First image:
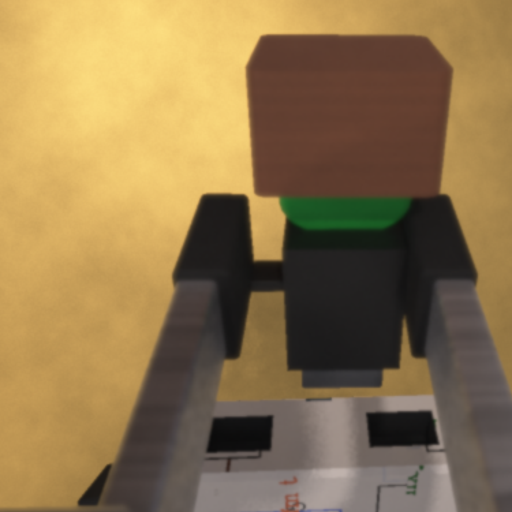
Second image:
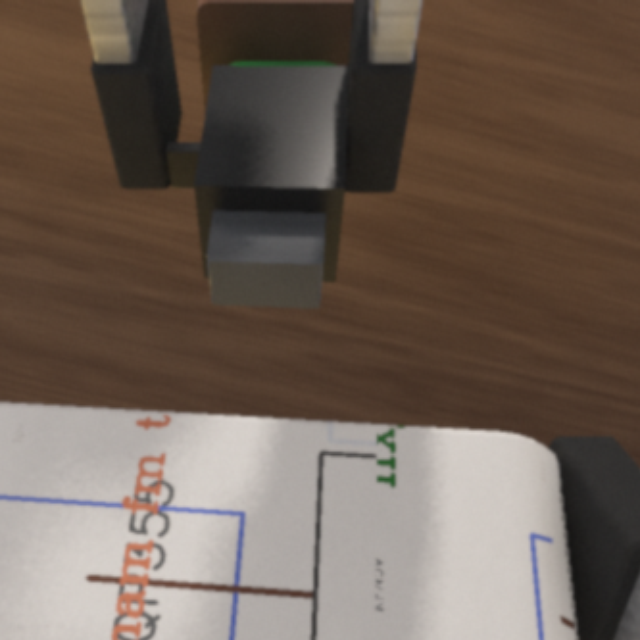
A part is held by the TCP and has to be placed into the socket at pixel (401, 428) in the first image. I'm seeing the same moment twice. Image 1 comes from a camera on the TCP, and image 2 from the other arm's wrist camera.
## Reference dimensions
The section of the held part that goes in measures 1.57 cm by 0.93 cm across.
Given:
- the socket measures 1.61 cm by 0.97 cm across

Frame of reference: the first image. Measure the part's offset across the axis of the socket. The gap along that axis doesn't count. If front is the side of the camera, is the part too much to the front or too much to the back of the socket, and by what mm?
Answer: Too much to the front, 6.9 mm.
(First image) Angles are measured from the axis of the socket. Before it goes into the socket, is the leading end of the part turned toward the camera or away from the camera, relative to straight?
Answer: toward
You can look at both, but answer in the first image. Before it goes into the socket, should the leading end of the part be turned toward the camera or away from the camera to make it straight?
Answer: away
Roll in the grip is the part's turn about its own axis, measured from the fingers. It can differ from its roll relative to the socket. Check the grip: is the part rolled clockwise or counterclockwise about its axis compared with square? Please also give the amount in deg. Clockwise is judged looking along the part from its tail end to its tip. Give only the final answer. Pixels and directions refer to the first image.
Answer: 0 degrees
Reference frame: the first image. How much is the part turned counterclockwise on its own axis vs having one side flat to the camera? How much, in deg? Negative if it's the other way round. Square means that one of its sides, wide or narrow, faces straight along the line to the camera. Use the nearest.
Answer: 2
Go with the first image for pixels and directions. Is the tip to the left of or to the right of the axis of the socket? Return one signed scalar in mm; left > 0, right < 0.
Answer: 13.8
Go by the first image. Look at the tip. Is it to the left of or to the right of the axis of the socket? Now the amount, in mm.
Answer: 13.8 mm left
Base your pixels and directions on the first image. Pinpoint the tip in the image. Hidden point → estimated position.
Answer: x=341, y=371
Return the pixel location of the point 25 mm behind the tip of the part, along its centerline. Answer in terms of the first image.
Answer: x=343, y=269
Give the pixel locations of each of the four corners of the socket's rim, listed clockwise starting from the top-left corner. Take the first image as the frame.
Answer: x=365, y=412, x=431, y=410, x=439, y=445, x=369, y=447
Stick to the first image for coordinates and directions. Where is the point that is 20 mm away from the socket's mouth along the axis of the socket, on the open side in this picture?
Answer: x=408, y=366
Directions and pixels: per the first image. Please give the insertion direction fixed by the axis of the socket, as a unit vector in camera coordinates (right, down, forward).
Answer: [-0.02, 0.86, 0.50]
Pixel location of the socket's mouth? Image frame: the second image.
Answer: x=365, y=462
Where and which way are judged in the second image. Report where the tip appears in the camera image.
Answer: x=264, y=285
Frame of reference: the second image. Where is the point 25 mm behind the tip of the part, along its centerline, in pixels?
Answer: x=275, y=162
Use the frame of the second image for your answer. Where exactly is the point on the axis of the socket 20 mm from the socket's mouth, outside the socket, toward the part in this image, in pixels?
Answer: x=366, y=335
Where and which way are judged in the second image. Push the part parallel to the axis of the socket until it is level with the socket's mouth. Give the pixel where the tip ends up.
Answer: x=251, y=437
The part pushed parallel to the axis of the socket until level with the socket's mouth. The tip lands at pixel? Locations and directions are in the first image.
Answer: x=339, y=448
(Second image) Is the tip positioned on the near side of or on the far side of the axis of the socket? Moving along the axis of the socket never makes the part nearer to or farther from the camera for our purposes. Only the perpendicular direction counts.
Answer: near side
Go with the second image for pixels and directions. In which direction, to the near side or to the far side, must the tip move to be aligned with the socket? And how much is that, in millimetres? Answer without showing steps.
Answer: 5.2 mm to the far side
